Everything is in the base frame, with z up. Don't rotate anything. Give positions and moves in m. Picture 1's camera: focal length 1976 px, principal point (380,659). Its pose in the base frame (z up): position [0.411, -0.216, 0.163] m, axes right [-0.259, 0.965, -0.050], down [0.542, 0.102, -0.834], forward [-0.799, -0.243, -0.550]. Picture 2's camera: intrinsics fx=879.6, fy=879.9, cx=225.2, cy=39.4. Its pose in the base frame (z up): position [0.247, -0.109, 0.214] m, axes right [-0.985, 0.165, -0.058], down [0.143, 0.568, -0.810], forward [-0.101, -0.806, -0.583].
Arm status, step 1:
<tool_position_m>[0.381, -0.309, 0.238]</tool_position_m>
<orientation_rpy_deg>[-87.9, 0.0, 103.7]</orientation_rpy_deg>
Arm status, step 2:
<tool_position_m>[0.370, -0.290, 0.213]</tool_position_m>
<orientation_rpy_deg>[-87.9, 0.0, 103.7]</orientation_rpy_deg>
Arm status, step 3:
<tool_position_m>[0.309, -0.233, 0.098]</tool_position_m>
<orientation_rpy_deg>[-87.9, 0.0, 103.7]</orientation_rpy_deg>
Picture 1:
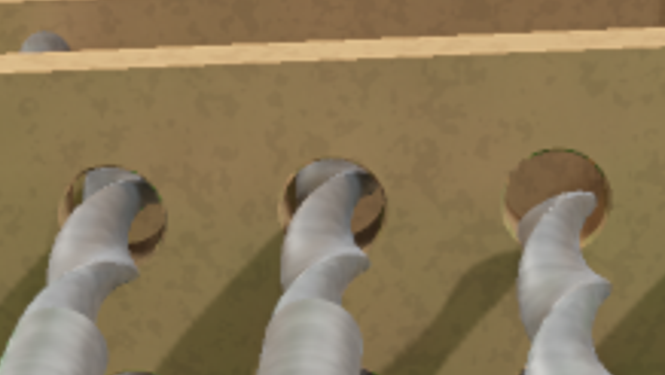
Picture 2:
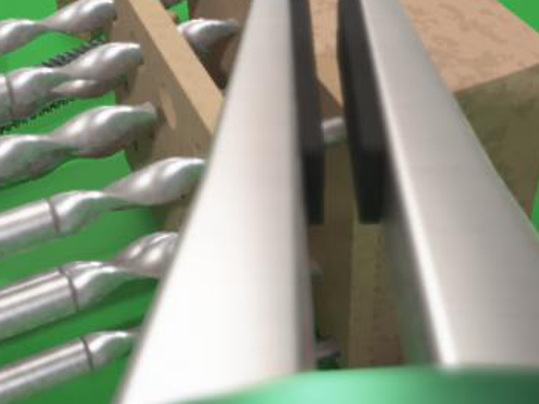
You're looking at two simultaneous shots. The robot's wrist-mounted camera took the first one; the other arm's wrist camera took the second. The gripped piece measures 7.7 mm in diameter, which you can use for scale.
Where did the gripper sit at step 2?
[0.370, -0.290, 0.213]
